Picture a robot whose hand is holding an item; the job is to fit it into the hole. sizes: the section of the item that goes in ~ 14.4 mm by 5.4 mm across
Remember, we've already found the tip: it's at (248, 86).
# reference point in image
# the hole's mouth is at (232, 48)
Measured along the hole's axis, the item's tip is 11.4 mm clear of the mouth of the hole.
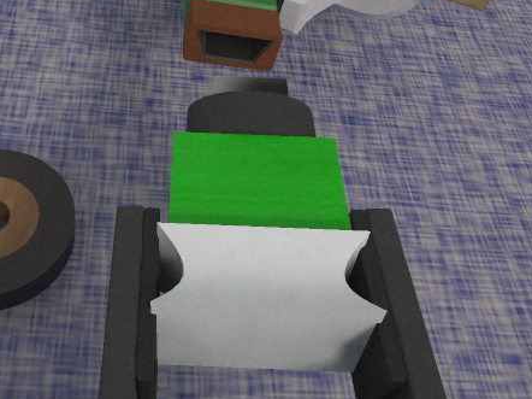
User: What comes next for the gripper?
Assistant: Turn the item 9° clockwise, as seen from its back end. Shift the item 3 mm left and 1 mm closer to the camera. Then guide it straight in.
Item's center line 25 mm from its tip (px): (253, 183)
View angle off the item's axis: 41°
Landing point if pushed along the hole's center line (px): (244, 50)
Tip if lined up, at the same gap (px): (235, 84)
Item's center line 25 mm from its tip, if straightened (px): (258, 184)
